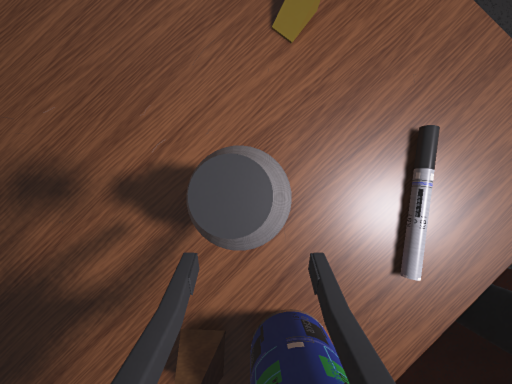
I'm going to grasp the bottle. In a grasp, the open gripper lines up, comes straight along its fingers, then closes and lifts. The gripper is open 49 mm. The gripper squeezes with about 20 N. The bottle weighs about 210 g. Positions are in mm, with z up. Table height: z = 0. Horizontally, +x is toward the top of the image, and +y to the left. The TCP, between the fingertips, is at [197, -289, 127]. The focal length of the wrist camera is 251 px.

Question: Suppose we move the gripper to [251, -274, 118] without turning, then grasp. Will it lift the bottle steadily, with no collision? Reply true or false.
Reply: true

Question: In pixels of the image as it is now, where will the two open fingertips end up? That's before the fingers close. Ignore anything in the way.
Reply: [172, 144] and [273, 144]

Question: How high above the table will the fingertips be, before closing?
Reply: 118 mm

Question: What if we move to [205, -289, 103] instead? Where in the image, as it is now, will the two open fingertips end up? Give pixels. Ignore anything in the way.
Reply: [208, 236] and [299, 236]

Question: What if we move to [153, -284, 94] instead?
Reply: [202, 325] and [288, 325]

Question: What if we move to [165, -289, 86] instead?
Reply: [213, 298] and [294, 298]

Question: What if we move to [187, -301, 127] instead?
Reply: [225, 285] and [336, 285]
